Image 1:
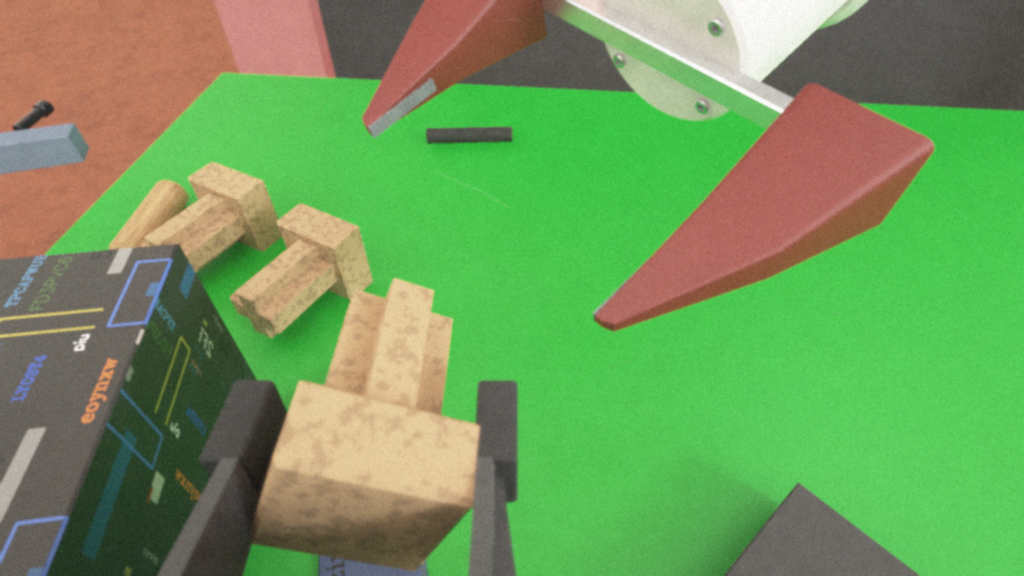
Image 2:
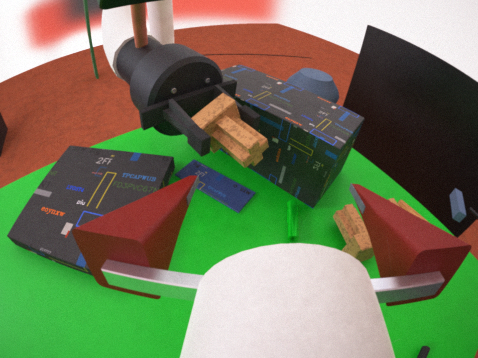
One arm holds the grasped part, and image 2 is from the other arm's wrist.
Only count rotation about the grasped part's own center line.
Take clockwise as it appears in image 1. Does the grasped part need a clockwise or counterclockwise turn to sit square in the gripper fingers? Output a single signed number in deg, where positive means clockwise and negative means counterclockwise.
-24
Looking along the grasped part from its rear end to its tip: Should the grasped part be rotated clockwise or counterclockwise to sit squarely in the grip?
Counterclockwise
